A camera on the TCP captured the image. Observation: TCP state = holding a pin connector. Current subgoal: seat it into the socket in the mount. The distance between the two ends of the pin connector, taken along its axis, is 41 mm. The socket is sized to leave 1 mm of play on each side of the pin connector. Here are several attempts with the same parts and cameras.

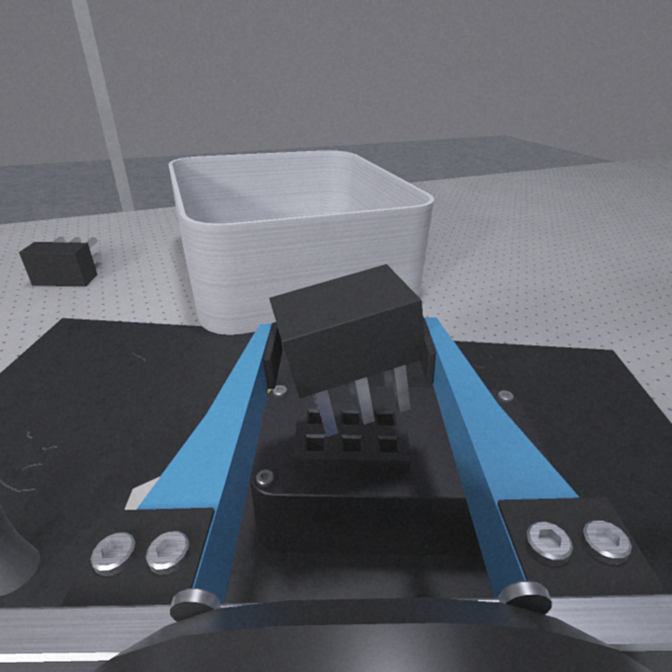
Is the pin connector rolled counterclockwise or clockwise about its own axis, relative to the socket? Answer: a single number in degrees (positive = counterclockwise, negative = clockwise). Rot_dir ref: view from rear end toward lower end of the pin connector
16
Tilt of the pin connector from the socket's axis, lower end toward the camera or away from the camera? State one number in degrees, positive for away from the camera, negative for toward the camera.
2
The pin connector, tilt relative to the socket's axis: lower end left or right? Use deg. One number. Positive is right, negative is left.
12
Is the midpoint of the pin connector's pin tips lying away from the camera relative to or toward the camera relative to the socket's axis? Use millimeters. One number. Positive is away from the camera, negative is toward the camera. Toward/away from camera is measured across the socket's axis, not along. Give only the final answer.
0.6
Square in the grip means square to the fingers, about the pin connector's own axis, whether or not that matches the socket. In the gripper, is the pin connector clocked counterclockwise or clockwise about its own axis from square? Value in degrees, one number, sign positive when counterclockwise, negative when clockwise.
15
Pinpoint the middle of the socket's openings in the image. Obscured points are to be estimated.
(351, 429)
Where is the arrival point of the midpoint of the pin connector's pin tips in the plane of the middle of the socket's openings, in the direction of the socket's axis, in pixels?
(359, 429)

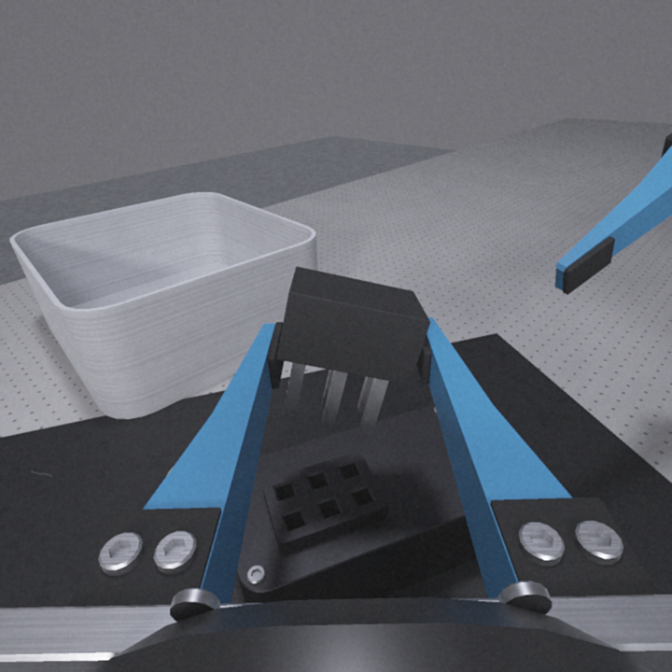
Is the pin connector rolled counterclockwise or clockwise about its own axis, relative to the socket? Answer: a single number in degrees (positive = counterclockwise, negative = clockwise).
-21
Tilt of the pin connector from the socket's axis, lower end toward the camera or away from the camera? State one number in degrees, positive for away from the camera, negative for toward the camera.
-8
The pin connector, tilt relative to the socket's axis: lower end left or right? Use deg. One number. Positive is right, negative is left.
-15
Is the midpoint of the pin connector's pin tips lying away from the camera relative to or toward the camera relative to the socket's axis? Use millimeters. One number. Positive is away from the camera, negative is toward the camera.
6.3
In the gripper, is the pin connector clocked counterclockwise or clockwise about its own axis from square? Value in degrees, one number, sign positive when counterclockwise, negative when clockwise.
1
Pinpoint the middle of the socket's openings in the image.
(323, 492)
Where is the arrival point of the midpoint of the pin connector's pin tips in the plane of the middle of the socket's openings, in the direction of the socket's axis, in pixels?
(331, 477)
